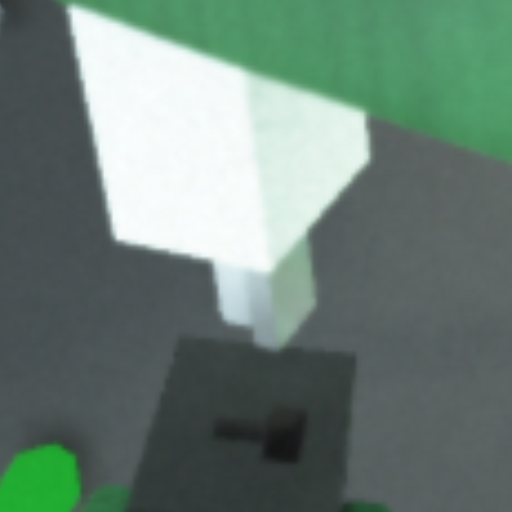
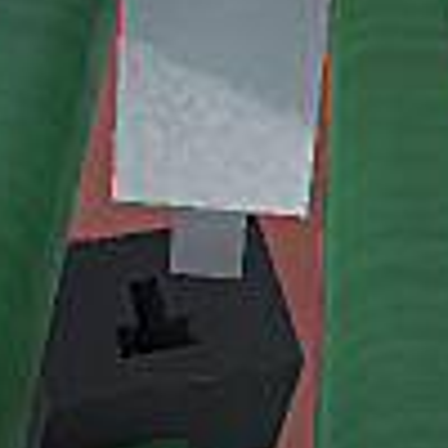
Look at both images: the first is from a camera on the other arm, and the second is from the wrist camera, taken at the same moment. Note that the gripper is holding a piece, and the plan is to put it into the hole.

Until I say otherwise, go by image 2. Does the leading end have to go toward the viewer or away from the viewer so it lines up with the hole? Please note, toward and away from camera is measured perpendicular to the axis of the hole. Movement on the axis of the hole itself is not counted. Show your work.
Image 2: leading end at [208, 248], hole at [151, 314]
Image 1: leading end at [263, 321], hole at [259, 431]
Let g be the gap along the axis, d the offset away from image 2's camera, and s the offset to the right in image 2
s ≈ 3.9 mm
In image 2 it looks 7.2 mm out along the axis: 0.56 g + 0.83 d - 0.02 s = 7.2
In image 1 it looks 10.1 mm out along the axis: 0.8 g + 0.33 d + 0.5 s = 10.1
Solving: g = 9.1 mm, d = 2.6 mm
Answer: toward
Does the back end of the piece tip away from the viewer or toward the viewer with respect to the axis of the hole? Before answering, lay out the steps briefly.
If it were straight, the piece would be seen about 37° from end-on
It's seen about 43° from end-on
Its back end leans 43 - 37 = 6° away from the viewer, so its leading end points toward the viewer
Answer: away
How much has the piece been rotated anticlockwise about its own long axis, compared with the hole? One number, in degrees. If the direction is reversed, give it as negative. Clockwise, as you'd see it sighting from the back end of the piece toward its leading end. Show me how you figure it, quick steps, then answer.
Across its leading end, its midline runs from [173, 245] to [243, 251]
Matched to the hole, that would run from [174, 256] to [241, 241]
So it's rolled about 21° clockwise
Answer: -21
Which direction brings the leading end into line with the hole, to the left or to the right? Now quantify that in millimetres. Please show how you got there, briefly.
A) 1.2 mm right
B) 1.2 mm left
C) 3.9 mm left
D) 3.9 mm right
Leading end at [208, 248], hole at [151, 314]
Gap along the axis ≈ 9.0 mm
Pushed straight in, it lands at [193, 302]
Its miss has a component of 37.4 px to the right
Scale that way ≈ 9.49 px/mm
Offset = 37.4 / 9.49 = 3.9 mm
Answer: C
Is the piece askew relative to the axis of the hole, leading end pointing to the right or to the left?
right
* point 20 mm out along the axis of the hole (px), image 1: [267, 244]
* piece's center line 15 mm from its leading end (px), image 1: [243, 182]
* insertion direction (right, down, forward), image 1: [-0.05, 0.85, 0.52]
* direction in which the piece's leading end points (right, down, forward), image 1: [0.10, 0.82, 0.56]
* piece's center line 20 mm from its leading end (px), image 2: [220, 99]
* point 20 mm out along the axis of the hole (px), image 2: [182, 191]
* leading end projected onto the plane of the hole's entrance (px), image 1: [259, 401]
